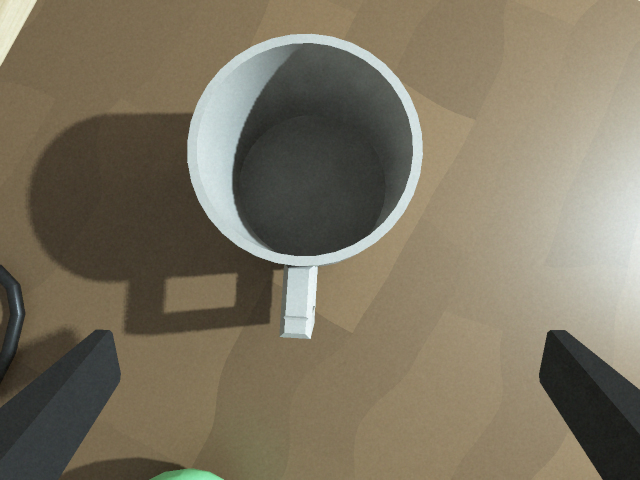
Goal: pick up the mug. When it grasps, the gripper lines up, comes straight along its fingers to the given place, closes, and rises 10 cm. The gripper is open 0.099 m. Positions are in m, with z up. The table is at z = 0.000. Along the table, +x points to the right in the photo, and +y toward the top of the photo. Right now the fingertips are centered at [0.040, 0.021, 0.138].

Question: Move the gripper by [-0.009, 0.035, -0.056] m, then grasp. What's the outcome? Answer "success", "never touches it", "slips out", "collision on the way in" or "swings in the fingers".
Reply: slips out
